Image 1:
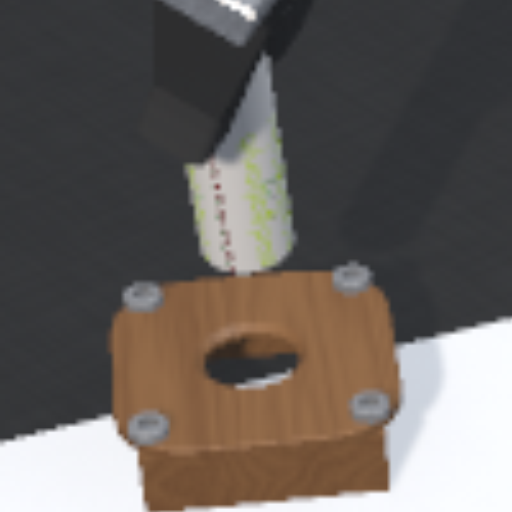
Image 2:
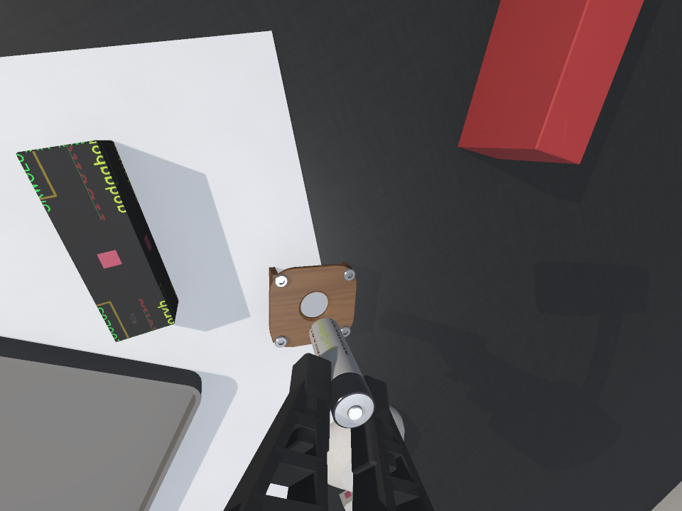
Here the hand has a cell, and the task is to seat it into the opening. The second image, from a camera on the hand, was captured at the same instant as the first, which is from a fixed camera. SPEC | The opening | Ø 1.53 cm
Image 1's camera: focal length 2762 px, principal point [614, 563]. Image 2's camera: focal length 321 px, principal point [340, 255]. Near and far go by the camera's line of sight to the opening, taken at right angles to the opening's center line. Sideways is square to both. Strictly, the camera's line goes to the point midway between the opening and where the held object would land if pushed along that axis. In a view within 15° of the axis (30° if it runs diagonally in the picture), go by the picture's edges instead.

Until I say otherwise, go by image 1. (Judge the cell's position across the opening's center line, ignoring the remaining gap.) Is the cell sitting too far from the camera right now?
No

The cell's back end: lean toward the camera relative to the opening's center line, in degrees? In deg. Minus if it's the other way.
+7

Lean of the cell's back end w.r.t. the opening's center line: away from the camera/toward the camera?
Toward
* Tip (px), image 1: [247, 244]
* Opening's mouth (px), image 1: [250, 354]
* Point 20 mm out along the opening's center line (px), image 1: [239, 249]
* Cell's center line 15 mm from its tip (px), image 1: [235, 168]
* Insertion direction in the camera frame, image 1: [0.01, 0.77, 0.64]
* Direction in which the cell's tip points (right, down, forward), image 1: [0.02, 0.67, 0.74]
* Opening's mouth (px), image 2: [315, 306]
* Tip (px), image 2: [324, 331]
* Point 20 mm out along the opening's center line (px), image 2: [327, 325]
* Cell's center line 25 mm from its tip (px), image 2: [336, 363]
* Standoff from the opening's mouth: 2.24 cm
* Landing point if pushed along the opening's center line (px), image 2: [310, 309]
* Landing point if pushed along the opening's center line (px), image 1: [260, 362]

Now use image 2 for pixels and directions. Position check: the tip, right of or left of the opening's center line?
Left
